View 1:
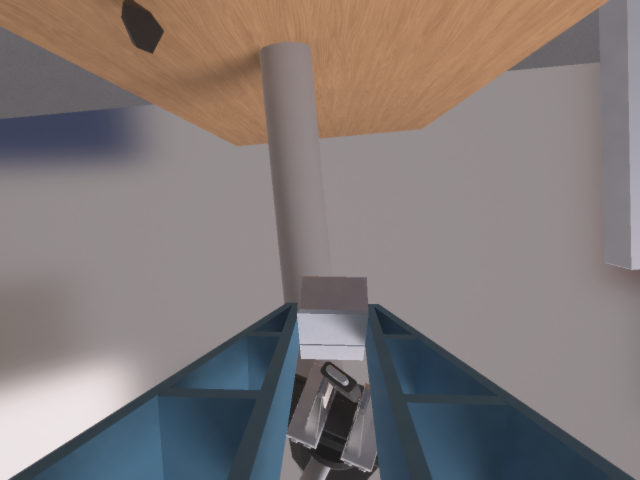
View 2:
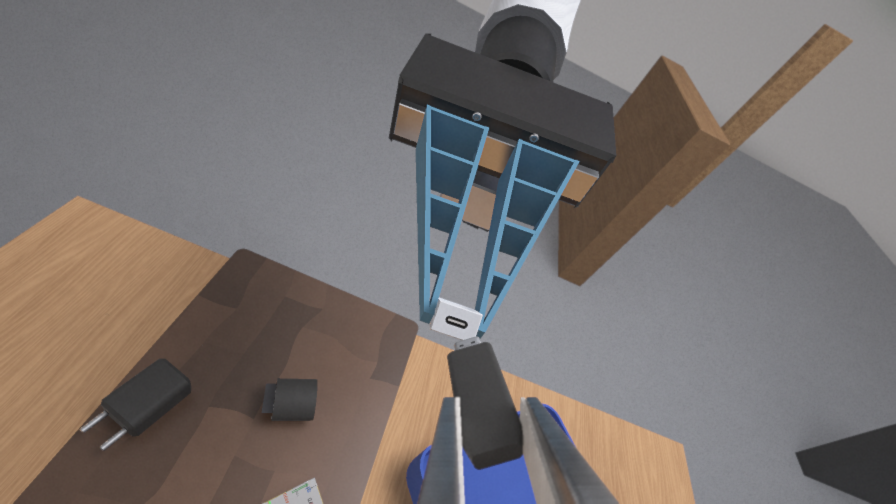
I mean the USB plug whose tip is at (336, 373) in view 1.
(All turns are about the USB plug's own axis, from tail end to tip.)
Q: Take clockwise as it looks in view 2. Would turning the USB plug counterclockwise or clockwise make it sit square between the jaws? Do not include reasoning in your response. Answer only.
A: Clockwise
